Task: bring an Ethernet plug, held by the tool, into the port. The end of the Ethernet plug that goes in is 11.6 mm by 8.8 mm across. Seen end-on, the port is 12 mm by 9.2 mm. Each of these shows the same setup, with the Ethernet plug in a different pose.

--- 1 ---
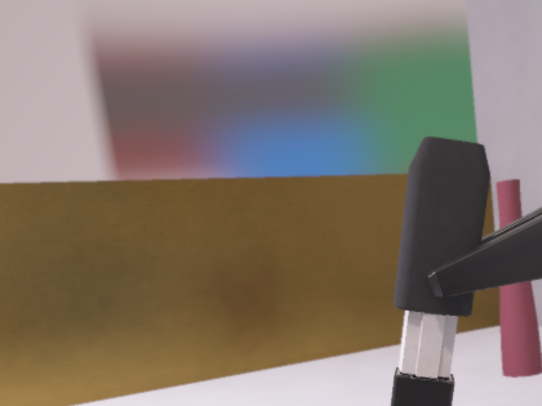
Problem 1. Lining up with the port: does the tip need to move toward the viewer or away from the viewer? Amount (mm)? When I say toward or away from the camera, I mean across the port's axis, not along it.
Away, 2.2 mm
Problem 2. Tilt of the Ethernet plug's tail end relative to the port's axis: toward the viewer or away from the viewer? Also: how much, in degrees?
0 deg
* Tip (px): [423, 373]

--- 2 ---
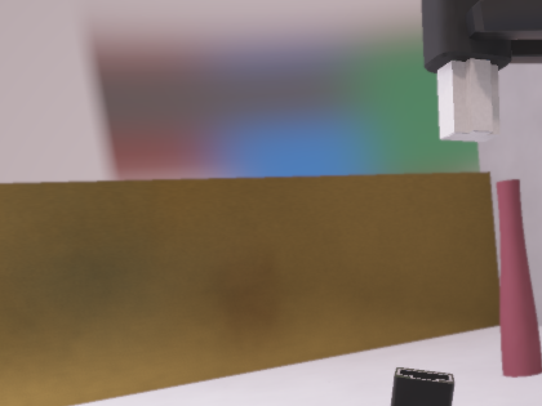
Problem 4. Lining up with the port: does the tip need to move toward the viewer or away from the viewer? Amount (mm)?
Away, 2.3 mm
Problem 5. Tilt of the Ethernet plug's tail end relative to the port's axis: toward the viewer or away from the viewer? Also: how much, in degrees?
Away, 2 deg
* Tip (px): [470, 137]

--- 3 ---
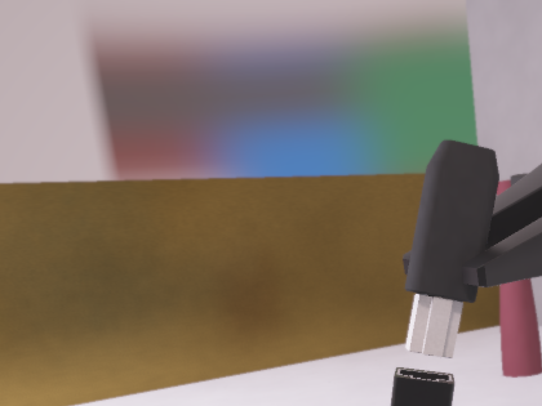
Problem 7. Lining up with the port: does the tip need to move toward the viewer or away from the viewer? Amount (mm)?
Toward, 14.0 mm
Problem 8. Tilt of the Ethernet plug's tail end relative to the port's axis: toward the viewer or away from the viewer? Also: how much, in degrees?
Away, 3 deg
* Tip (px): [428, 353]

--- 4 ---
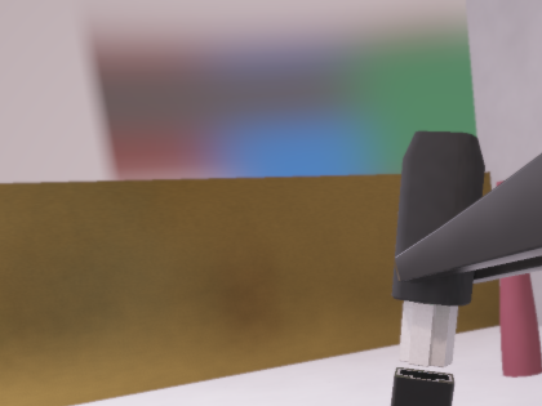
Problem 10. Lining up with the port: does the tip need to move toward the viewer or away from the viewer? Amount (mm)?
Toward, 1.6 mm
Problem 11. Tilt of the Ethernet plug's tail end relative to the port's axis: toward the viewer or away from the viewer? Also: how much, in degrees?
Toward, 1 deg
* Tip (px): [425, 362]

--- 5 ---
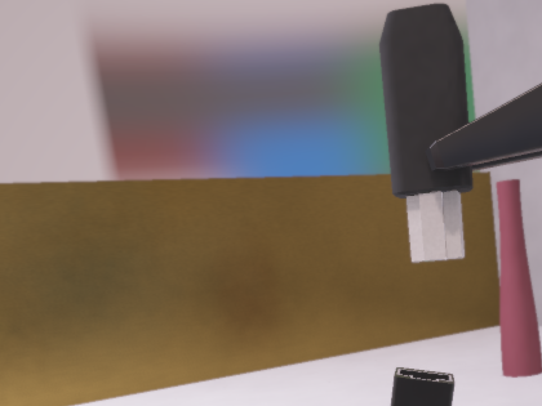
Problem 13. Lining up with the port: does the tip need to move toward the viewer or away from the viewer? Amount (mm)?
Away, 1.5 mm
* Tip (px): [438, 260]

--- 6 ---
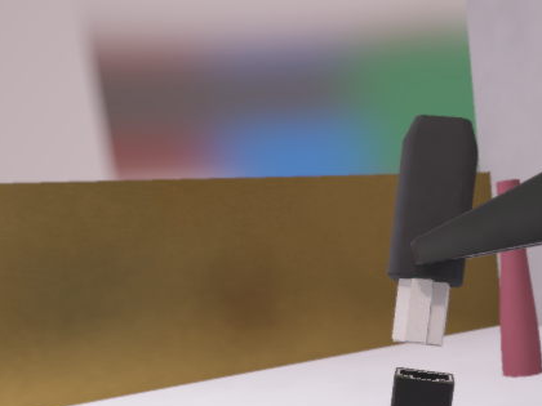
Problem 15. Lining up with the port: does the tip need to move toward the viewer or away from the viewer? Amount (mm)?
Toward, 0.1 mm
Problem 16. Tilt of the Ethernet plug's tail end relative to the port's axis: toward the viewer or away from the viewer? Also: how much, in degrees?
Away, 10 deg
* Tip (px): [417, 343]

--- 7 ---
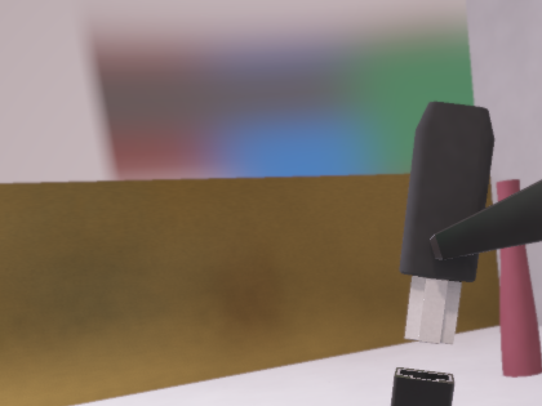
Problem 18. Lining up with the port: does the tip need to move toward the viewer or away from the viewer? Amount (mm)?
0.0 mm
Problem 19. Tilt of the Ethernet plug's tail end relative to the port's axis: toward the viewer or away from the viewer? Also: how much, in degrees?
0 deg
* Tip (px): [428, 340]

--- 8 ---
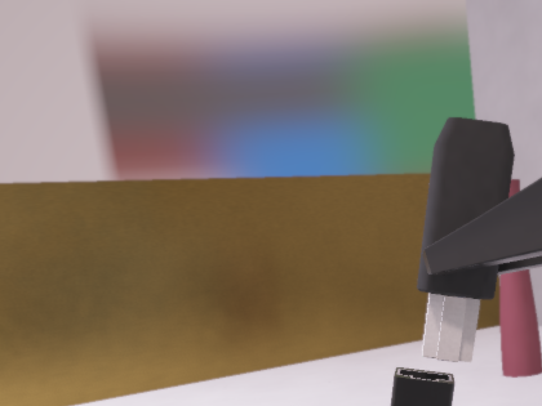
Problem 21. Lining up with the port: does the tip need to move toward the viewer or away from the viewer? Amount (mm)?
Away, 2.8 mm
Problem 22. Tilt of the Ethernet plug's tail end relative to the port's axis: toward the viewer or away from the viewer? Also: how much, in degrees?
0 deg
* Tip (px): [446, 357]
